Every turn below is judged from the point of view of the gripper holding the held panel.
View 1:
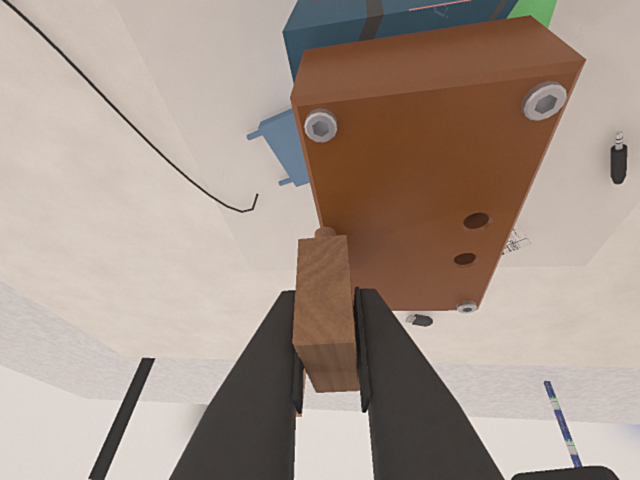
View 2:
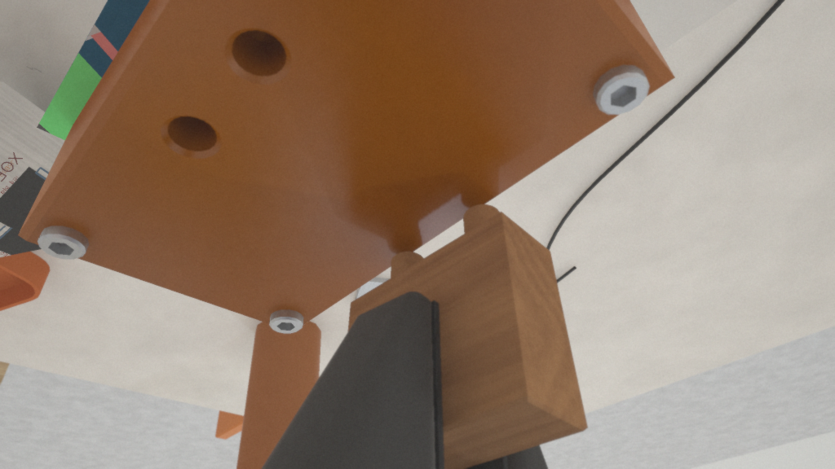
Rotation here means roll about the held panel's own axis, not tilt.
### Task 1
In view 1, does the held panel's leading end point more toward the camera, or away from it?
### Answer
away

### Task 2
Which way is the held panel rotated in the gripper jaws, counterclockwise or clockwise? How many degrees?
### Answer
counterclockwise, 5.3°

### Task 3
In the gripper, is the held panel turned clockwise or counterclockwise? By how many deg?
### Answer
counterclockwise, 5.3°
